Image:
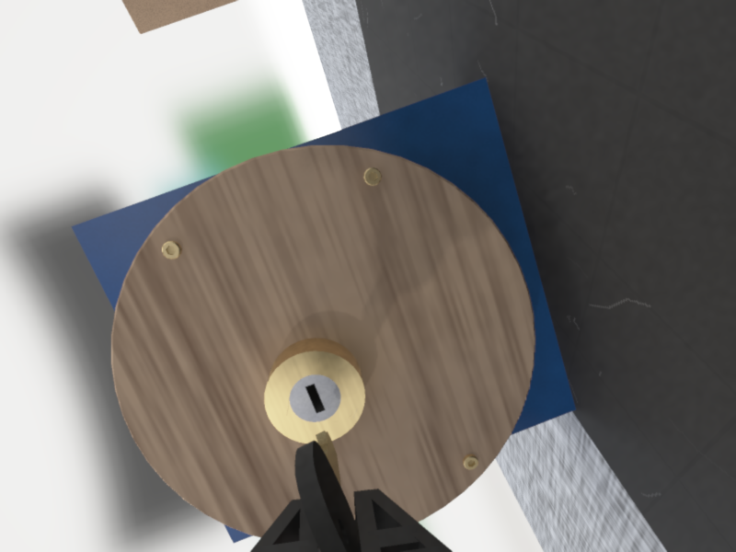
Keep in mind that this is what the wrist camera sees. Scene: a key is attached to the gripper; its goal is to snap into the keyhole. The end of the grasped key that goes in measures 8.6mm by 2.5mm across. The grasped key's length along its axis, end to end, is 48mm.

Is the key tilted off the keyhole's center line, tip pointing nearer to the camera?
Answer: No

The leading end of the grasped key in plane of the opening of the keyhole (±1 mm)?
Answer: No

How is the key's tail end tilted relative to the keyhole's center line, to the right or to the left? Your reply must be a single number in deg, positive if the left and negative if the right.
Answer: -1.3

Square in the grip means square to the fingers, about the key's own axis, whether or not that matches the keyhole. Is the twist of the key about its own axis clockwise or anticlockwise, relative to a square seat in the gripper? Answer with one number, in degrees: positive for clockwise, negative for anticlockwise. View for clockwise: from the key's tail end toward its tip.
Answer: -20.4
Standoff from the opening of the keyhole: 10 mm

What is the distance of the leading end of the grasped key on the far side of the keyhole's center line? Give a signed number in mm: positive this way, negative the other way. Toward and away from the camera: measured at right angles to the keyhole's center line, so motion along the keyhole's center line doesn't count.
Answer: 6
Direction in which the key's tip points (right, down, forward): [-0.13, 0.00, 0.99]

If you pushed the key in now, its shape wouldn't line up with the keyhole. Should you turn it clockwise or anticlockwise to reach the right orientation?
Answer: Turn it clockwise.
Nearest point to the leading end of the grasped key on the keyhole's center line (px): (314, 416)
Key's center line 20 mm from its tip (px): (328, 471)

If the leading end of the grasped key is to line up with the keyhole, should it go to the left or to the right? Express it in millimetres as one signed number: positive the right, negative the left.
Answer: -3
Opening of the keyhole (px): (315, 398)
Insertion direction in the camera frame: [-0.10, -0.19, 0.98]
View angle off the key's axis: 20.8 degrees
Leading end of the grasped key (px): (325, 437)
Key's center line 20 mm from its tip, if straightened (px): (326, 488)
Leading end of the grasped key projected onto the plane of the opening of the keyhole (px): (325, 418)
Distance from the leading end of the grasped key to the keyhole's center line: 7 mm
